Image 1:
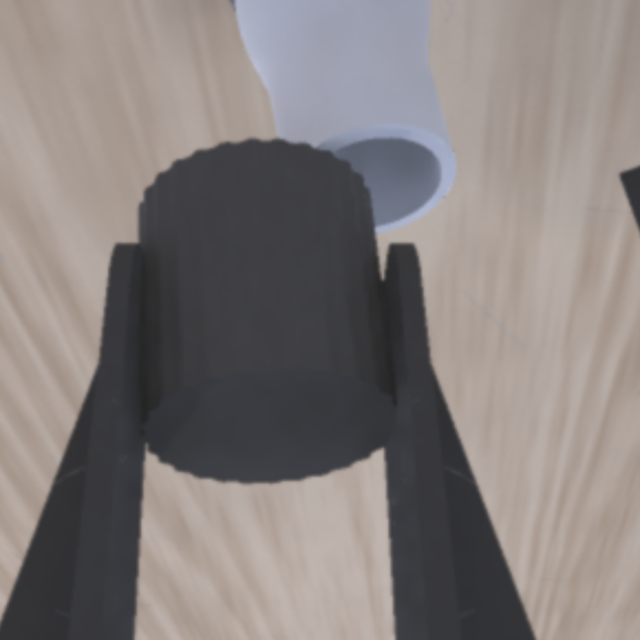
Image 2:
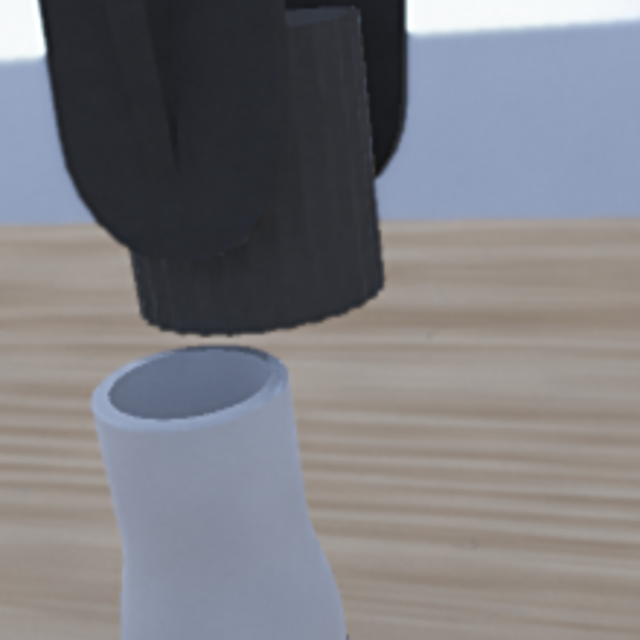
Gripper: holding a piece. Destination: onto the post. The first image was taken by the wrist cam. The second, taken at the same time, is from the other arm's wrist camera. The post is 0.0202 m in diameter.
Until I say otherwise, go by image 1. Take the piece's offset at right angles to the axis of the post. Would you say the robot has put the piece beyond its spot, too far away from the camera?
No
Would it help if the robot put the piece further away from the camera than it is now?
Yes
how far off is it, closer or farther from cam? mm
closer, 3.8 mm
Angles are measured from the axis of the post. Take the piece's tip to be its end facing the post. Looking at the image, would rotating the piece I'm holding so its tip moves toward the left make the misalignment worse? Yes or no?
No
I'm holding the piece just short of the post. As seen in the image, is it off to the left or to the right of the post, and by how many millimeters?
To the left, 14.0 mm
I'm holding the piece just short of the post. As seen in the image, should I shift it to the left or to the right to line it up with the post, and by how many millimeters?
To the right, 14.0 mm
